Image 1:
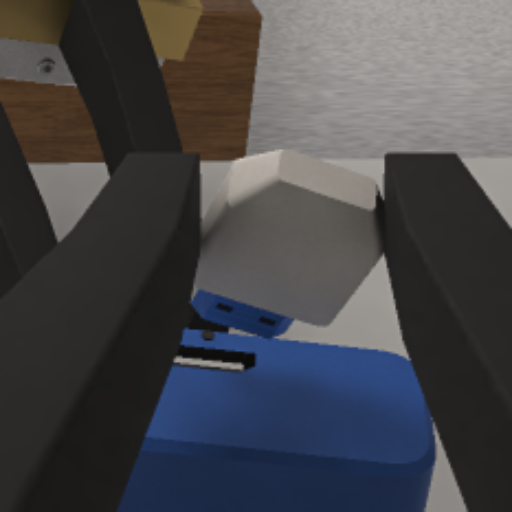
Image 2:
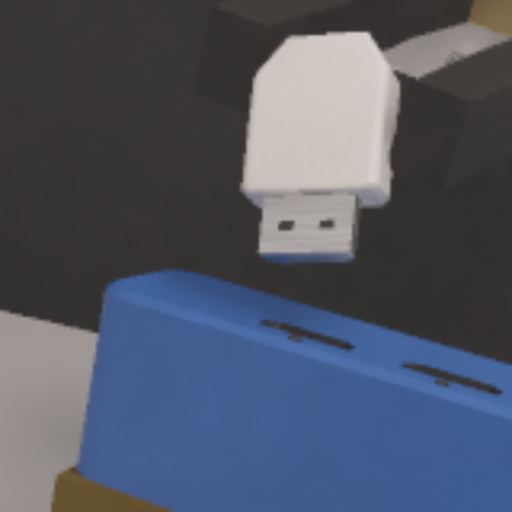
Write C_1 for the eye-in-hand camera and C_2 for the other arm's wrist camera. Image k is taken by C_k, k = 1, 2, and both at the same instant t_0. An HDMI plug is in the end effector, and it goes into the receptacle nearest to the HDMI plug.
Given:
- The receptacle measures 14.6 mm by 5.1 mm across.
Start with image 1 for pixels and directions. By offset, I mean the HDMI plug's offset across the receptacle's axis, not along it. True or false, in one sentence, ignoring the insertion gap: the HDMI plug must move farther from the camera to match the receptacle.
True, it must move farther from the camera.

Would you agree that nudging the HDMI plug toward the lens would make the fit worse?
Yes

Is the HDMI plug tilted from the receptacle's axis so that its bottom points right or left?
Left

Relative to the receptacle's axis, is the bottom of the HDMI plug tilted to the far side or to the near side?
Far side

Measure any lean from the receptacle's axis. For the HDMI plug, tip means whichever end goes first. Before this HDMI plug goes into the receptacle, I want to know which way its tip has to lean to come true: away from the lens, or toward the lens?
Toward the lens
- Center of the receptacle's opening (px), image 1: (205, 358)
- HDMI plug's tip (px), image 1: (237, 316)
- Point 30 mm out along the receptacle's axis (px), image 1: (226, 173)
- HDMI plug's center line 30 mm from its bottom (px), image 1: (318, 193)
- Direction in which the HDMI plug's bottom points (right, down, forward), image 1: [-0.36, 0.64, 0.68]
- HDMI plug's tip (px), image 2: (308, 258)
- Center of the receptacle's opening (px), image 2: (308, 334)
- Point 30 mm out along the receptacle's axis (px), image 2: (355, 123)
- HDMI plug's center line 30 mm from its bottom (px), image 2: (328, 61)
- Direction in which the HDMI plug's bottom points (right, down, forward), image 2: [-0.11, 0.99, -0.09]
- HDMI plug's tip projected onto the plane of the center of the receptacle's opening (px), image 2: (293, 324)
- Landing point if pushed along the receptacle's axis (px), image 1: (230, 375)
